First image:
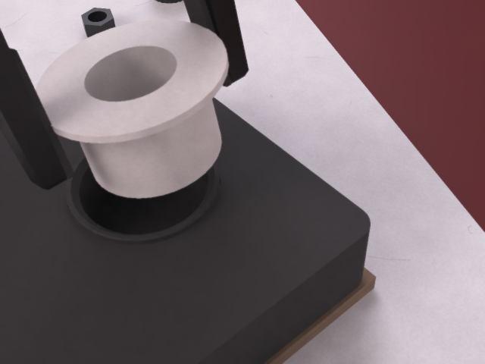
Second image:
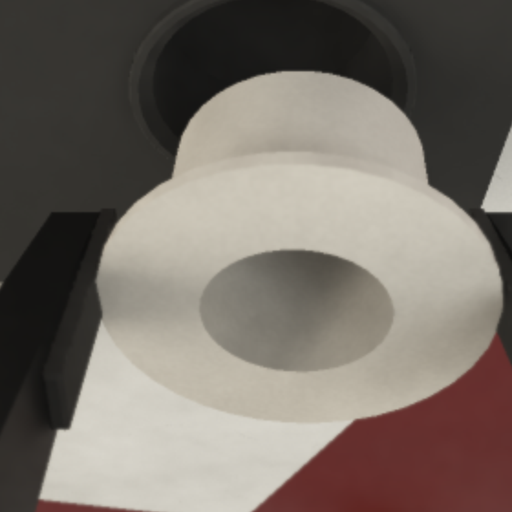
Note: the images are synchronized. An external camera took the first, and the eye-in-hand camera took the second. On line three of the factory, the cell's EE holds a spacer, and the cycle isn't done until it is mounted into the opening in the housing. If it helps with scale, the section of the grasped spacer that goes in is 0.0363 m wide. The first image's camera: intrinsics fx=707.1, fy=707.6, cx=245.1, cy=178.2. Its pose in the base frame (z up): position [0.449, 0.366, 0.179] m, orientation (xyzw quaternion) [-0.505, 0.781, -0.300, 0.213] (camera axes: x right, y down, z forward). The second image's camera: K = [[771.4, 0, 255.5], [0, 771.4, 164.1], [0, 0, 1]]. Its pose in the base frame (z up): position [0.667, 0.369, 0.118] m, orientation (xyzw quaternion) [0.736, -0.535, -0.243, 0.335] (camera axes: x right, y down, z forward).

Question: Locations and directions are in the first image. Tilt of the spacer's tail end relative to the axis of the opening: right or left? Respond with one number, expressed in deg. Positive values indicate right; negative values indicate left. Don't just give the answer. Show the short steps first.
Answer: Leading end at (156, 151)
20 mm back along its center line: (137, 92)
If it were straight, that would be at (147, 94)
The difference has a component of 9.3 px left
At about 3.97 px/mm, that's 9.3 / 3.97 = 2.3 mm
Its tail end leans asin(2.3 / 20) = 7° that way, so its leading end points right
Answer: -7

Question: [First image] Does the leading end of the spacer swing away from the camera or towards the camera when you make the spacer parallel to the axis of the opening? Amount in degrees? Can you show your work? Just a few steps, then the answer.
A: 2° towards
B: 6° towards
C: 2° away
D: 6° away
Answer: If it were straight, the spacer would be seen about 46° from end-on
It's seen about 52° from end-on
Its tail end leans 52 - 46 = 6° away from the camera, so its leading end points towards the camera
Answer: D

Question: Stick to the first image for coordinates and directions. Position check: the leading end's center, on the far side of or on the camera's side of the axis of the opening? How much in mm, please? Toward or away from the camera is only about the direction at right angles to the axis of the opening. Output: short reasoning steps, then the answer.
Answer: The first image: leading end at (156, 151), opening at (143, 179)
The second image: leading end at (299, 173), opening at (272, 101)
Let g be the gap along the axis, d the offset away from the first image's camera, and s the offset to the right in the first image
s ≈ 5.1 mm
In the first image it looks 6.9 mm out along the axis: 0.7 g + 0.72 d - 0.01 s = 6.9
In the second image it looks 10.6 mm out along the axis: 0.7 g - 0.62 d + 0.36 s = 10.6
Solving: g = 11.3 mm, d = -1.4 mm
Answer: 1.4 mm to the camera's side
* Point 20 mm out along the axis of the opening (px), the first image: (132, 127)
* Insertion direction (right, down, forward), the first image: [0.03, 0.68, 0.73]
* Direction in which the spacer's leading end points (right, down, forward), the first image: [0.16, 0.72, 0.67]
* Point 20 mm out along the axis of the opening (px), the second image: (274, 204)
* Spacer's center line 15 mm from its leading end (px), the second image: (297, 248)
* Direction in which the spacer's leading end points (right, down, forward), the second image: [0.06, -0.66, 0.75]
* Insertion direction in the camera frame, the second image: [0.00, -0.75, 0.66]
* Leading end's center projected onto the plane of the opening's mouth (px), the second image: (296, 118)
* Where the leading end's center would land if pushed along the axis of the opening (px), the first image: (161, 179)

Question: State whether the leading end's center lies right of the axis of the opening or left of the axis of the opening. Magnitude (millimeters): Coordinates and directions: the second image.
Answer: 3.6 mm right

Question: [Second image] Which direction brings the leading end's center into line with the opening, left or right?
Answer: Left

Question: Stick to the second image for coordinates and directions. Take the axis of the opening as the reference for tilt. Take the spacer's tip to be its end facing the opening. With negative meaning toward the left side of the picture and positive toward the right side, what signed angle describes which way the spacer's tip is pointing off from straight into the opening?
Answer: +3°

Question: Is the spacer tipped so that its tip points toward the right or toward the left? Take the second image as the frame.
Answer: Its tip points toward the right.
